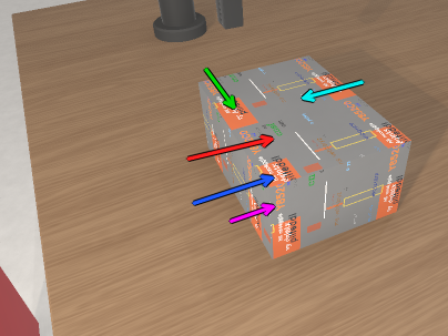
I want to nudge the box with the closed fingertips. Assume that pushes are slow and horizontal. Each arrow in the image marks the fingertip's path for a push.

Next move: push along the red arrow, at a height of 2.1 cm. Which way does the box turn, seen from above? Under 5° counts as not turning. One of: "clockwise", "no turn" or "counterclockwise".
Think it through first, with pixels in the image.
The push goes from [188, 158] to [271, 139].
In the image, it goes mostly right.
The center of mass is at [293, 144]. Projected to the push's height, it's at [293, 160].
The push's line passes above the center of mass.
Pushing right, above the center of mass, turns it clockwise.
Answer: clockwise
